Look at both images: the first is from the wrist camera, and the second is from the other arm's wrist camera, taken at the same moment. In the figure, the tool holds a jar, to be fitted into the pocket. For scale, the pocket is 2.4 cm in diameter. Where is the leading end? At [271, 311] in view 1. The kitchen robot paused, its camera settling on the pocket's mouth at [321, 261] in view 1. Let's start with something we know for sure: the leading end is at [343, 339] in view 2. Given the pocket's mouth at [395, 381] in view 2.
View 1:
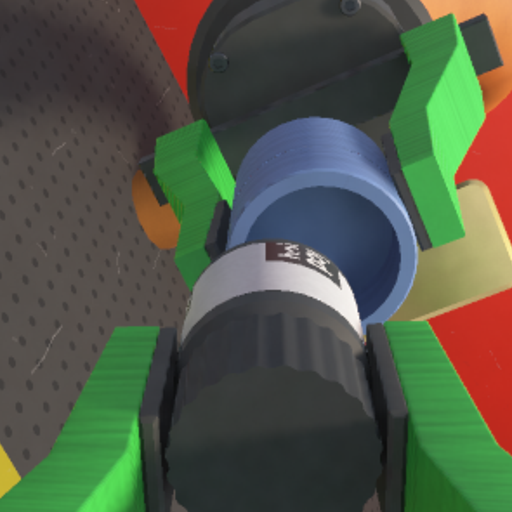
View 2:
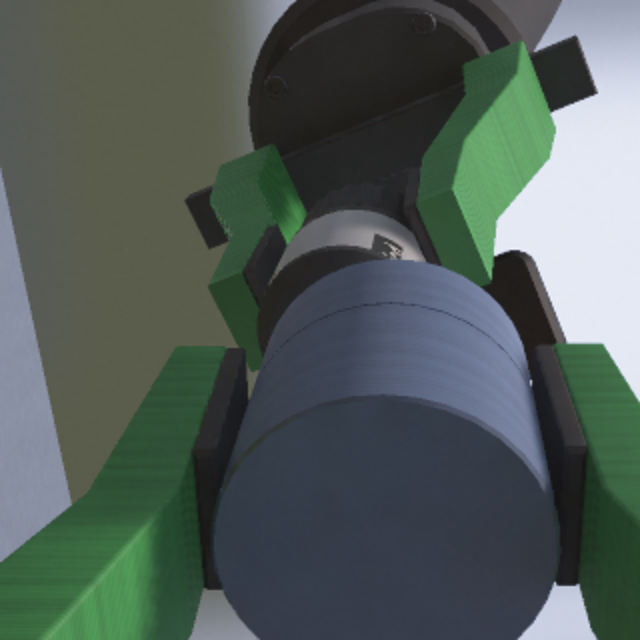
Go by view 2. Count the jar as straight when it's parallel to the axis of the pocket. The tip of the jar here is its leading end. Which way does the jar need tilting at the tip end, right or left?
Right
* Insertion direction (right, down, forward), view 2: [-0.02, 0.37, -0.93]
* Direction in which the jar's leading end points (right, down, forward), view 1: [-0.02, -0.35, 0.93]
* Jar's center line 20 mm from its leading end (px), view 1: [272, 384]
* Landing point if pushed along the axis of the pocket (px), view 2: [332, 400]
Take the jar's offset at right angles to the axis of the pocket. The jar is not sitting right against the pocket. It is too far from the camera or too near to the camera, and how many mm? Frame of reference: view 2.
Too far from the camera, by 3.3 mm.
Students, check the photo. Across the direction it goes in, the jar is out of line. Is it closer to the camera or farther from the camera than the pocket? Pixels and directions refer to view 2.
Farther
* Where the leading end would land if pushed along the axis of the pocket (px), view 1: [272, 265]
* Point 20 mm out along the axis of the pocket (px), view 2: [399, 309]
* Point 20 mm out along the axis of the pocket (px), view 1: [328, 320]
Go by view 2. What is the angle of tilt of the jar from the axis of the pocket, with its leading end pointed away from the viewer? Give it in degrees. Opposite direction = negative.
-1
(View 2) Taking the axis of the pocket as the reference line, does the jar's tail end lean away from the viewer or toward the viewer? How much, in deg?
1 deg away
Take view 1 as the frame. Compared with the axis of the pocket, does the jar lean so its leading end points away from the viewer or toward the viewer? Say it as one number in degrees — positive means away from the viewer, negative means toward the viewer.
+2
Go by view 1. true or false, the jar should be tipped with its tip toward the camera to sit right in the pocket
true
